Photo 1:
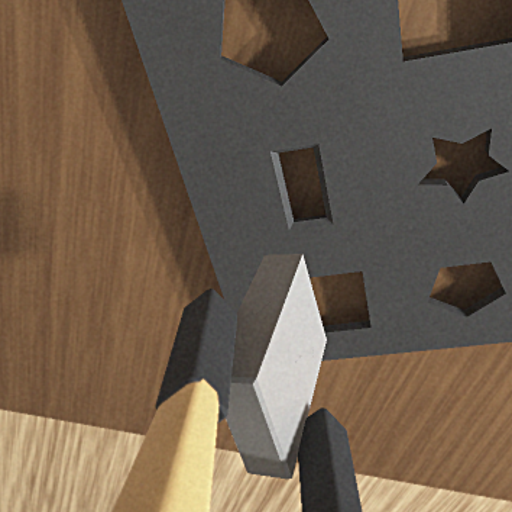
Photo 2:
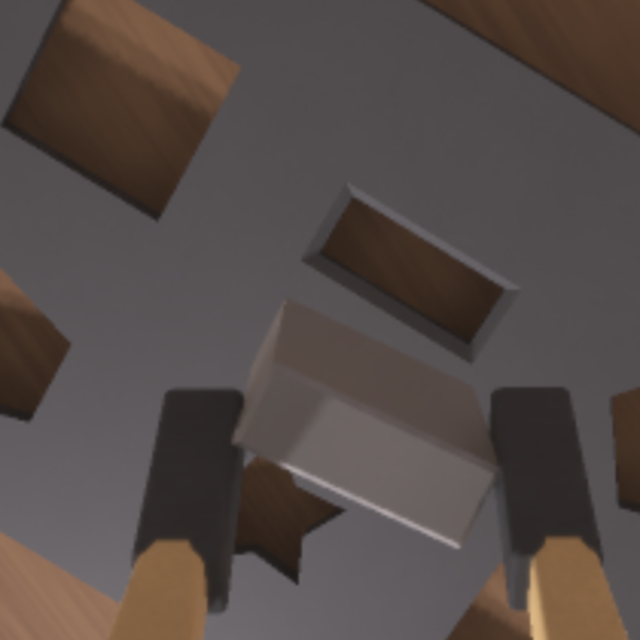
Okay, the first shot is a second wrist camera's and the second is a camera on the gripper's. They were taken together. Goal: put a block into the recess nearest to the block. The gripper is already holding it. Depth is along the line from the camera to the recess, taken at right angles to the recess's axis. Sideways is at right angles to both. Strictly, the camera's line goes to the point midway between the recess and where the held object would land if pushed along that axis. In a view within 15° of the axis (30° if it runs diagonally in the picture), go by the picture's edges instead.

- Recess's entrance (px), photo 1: (303, 189)
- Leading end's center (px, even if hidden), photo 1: (297, 296)
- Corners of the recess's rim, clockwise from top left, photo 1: (277, 155), (313, 150), (326, 220), (293, 225)
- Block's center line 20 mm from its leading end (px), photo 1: (273, 363)
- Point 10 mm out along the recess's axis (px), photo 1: (303, 208)
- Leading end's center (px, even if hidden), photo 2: (363, 374)
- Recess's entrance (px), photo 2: (409, 274)
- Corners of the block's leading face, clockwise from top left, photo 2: (288, 302), (465, 387), (436, 444), (259, 361)
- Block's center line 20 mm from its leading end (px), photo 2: (365, 417)
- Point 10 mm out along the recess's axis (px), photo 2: (398, 295)
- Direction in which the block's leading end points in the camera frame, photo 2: [-0.04, -0.15, 0.99]
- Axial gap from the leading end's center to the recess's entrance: 44.8 mm
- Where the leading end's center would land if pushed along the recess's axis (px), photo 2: (418, 263)
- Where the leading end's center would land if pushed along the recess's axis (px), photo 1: (295, 189)

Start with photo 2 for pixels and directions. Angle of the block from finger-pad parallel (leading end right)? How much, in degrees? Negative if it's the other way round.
-1

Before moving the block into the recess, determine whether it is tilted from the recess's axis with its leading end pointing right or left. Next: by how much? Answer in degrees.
7° left

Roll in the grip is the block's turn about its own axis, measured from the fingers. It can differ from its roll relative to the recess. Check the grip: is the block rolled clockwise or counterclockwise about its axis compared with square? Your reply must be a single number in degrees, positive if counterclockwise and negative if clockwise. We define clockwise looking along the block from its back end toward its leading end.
-26

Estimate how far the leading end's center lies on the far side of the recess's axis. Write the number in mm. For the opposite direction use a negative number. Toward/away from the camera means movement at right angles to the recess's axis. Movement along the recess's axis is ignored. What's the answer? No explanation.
-2.4

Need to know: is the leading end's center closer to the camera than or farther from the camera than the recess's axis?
Closer

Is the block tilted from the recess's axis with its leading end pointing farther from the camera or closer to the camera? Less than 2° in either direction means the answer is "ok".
Farther

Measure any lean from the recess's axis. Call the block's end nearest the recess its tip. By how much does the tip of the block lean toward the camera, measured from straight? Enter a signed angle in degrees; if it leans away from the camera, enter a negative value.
-13°

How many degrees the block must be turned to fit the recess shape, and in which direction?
4° clockwise

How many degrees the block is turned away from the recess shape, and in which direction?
4° counterclockwise

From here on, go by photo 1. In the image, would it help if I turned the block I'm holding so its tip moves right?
No

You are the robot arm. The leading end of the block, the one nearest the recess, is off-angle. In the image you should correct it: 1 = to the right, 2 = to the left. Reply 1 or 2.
2
